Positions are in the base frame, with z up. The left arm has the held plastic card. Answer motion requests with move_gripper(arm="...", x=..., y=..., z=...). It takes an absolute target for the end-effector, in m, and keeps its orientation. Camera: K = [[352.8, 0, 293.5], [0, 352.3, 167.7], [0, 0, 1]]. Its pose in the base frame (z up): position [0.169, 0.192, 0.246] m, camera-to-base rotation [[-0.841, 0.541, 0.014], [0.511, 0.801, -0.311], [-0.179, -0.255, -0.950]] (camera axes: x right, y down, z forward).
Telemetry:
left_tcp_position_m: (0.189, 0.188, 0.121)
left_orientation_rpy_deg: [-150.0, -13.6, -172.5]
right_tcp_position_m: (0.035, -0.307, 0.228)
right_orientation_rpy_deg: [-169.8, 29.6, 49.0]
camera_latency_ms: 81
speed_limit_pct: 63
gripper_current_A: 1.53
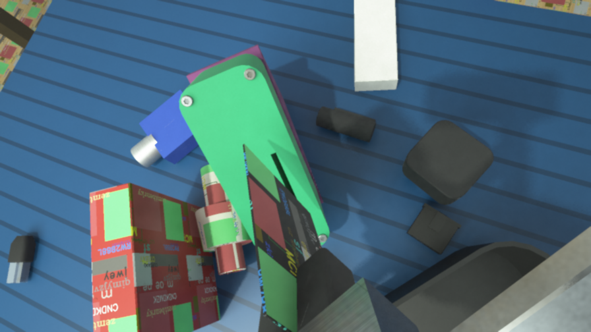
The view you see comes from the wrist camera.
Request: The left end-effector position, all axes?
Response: (0.189, 0.188, 0.121)
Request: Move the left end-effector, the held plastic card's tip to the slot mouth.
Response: move_gripper(arm="left", x=0.189, y=0.192, z=0.096)
